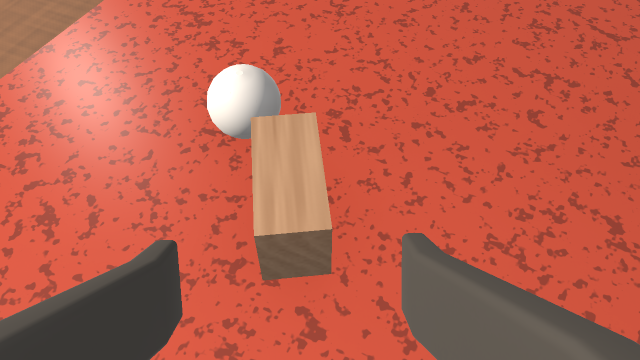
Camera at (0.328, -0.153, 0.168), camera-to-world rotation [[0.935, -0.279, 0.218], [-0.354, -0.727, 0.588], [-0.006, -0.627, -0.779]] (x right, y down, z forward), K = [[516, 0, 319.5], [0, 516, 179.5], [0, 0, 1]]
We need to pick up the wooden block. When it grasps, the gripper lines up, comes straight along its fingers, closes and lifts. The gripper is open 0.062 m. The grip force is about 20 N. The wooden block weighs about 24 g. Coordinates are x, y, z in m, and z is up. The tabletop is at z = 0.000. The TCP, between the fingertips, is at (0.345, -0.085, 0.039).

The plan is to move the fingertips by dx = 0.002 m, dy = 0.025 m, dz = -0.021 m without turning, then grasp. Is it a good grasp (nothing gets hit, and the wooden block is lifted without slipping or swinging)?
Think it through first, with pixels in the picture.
Open fingertips: (185, 244) and (367, 239)
Their height above the table: 0.018 m
Way in: clear.
The fingers overlap it by 0.011 m from their tips.
Width at the pads: 0.024 m
Once gripped, the pads press on it head-on.
Weight: about 24 g
Center of mass: (290, 193)
The pads can hold that.
Answer: Yes.
